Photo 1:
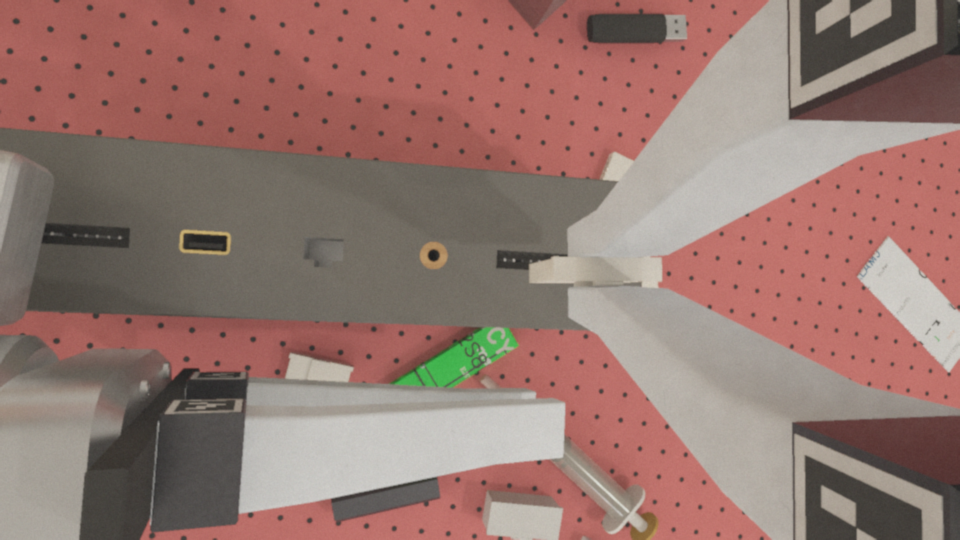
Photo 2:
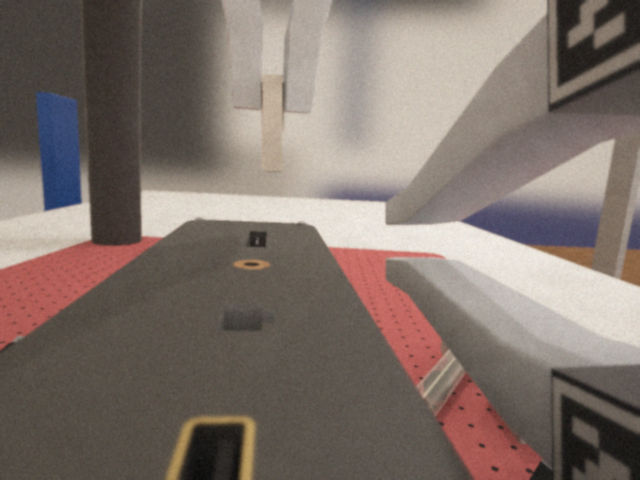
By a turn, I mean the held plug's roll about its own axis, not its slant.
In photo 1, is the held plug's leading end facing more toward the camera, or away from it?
Away
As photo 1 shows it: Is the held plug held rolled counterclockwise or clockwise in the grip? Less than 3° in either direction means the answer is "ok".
ok
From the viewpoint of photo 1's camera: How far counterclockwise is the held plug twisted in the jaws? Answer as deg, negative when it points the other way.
-1
